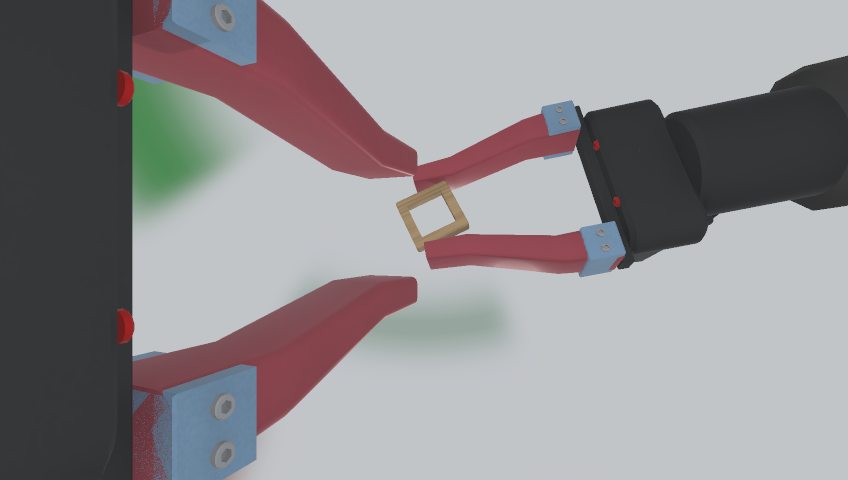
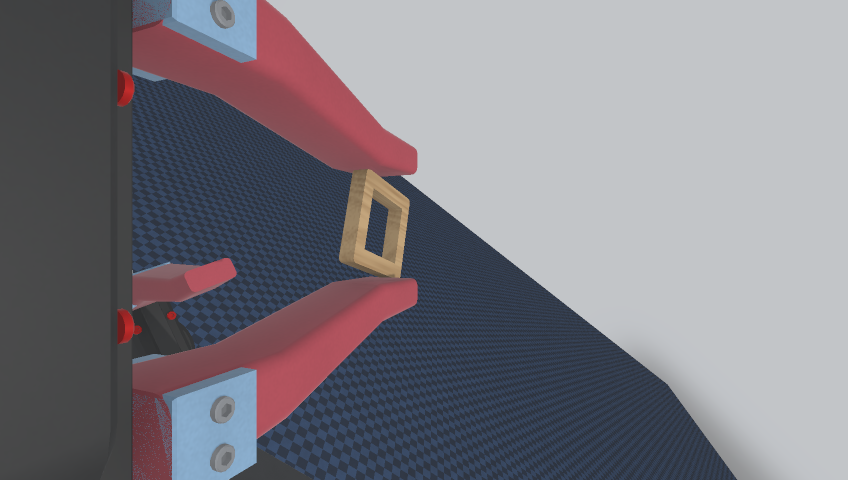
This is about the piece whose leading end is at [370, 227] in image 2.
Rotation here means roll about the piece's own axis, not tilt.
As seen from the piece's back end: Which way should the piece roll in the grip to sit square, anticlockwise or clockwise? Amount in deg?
anticlockwise, 15°
